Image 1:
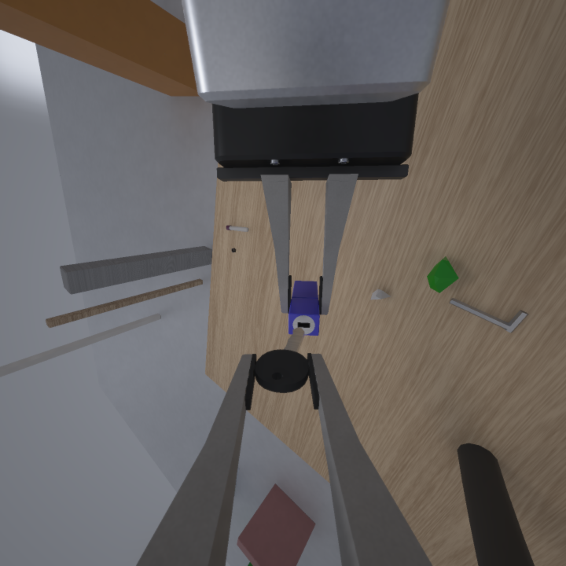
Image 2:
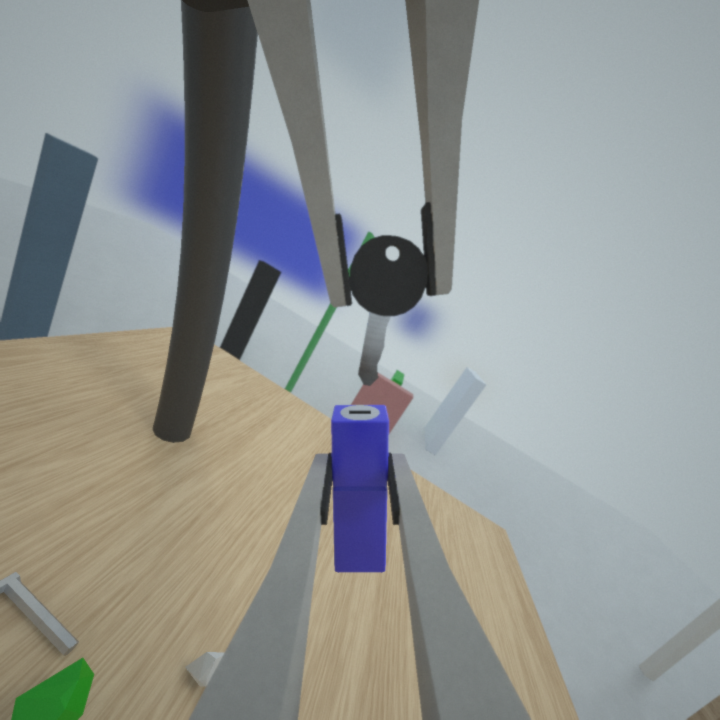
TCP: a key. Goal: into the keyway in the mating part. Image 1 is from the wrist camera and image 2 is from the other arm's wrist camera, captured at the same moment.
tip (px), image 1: (299, 329)
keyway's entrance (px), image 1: (303, 325)
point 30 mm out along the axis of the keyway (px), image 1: (302, 359)
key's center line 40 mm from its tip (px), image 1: (275, 383)
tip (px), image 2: (366, 384)
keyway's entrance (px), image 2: (359, 412)
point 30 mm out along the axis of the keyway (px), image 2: (359, 318)
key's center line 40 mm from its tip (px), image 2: (394, 246)
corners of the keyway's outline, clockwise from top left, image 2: (349, 410), (370, 410), (371, 414), (348, 414)
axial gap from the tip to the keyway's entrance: 0.0104 m
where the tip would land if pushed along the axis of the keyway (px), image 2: (366, 416)
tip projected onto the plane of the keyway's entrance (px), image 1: (300, 320)
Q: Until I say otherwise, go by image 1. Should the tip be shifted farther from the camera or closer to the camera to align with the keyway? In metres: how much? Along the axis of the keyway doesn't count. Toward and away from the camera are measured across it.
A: farther, 0.0030 m
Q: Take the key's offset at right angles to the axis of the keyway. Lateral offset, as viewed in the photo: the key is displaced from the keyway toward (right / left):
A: Left
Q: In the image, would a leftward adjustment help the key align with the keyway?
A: No
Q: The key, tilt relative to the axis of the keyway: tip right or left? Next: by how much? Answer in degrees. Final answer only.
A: right, 10°
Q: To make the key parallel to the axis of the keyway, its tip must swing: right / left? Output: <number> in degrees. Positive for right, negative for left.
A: -10
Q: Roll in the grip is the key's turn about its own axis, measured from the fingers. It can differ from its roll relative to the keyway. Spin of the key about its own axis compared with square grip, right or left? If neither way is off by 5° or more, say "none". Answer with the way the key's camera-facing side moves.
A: none
